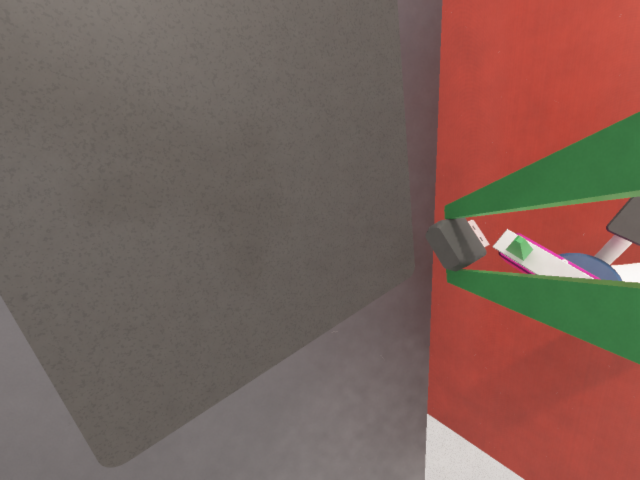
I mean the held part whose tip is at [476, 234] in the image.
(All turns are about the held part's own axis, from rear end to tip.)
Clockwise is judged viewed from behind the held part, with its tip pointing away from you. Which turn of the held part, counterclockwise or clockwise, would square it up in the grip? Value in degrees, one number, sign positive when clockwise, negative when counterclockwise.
27

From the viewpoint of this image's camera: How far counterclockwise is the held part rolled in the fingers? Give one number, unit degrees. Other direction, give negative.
27

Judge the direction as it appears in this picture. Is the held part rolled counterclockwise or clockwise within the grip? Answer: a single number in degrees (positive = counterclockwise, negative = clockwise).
27

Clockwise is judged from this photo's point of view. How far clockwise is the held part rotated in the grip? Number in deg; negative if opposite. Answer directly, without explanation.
-27
